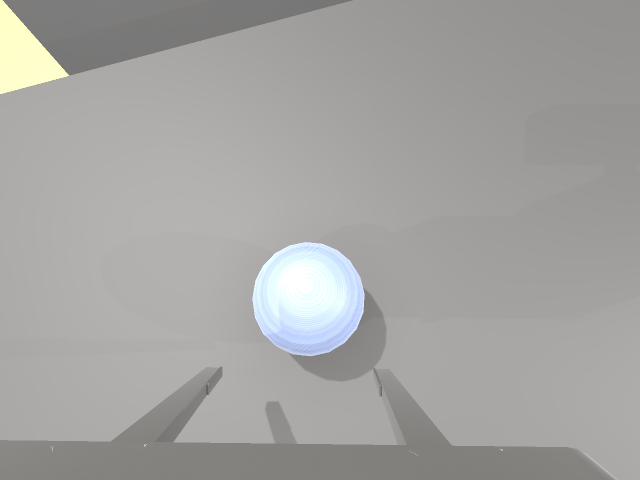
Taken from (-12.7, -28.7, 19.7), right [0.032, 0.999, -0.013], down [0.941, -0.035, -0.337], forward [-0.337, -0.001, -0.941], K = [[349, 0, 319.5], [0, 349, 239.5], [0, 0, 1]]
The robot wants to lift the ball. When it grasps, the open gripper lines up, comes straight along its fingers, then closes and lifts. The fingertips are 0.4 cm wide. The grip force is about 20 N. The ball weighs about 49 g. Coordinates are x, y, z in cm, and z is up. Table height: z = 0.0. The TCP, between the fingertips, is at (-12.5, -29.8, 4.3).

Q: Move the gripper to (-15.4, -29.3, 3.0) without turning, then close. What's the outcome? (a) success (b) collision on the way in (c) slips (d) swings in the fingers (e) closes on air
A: a

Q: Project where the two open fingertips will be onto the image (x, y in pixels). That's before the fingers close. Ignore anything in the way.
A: (244, 306) and (374, 307)

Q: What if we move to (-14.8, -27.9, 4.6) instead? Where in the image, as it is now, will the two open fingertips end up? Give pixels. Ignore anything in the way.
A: (268, 311) and (414, 312)

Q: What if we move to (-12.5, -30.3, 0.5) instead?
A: (233, 370) and (354, 371)

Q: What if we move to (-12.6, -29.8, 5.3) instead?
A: (216, 369) and (375, 371)
